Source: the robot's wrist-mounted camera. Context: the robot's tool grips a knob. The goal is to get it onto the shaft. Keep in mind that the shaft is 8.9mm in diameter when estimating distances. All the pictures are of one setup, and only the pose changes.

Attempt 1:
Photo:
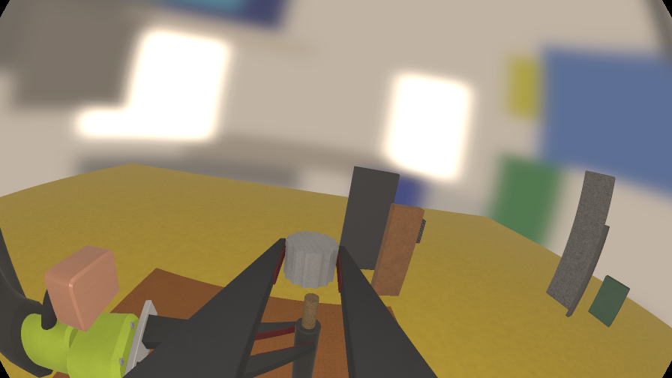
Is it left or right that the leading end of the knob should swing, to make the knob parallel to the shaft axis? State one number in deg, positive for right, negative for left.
0
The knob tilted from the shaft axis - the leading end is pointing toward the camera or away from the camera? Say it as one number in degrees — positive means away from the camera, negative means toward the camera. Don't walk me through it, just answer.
0
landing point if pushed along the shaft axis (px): x=305, y=298
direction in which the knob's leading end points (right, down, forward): [-0.15, 0.97, 0.20]
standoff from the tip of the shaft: 18.0 mm

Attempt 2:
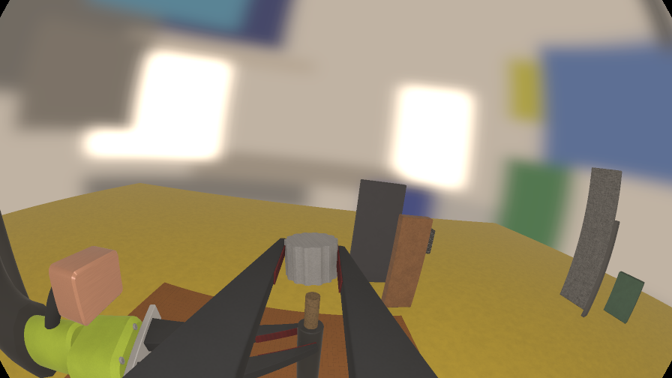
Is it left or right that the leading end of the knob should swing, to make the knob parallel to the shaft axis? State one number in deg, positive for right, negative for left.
-5
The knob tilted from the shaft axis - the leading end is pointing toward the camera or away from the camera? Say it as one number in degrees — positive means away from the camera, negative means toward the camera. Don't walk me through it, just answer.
-3
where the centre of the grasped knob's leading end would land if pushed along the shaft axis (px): x=309, y=298
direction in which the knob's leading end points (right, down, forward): [-0.01, 1.00, 0.08]
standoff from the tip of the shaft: 17.1 mm
